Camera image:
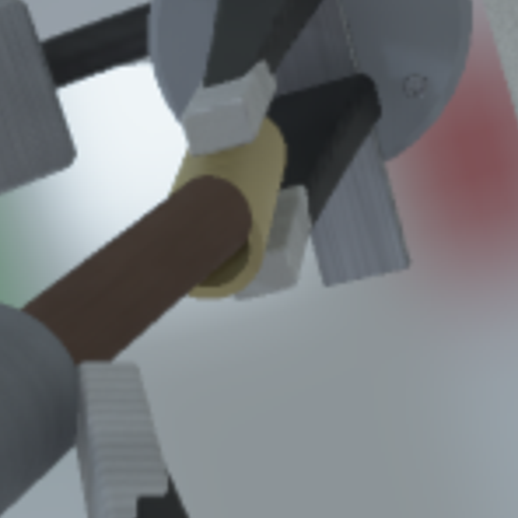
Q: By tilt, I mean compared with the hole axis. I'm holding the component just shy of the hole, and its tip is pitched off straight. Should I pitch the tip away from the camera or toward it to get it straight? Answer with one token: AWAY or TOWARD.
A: AWAY

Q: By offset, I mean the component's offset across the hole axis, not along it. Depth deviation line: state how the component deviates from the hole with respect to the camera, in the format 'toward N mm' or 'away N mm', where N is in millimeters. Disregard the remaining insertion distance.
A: toward 5.7 mm

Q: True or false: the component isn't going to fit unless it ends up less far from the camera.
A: False

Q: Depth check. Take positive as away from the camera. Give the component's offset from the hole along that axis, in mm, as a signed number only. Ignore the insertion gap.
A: -5.7

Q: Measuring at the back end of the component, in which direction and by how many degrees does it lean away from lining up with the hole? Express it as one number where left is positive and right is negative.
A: +16°

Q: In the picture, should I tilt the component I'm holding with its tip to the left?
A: Yes

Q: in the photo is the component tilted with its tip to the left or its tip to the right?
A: right
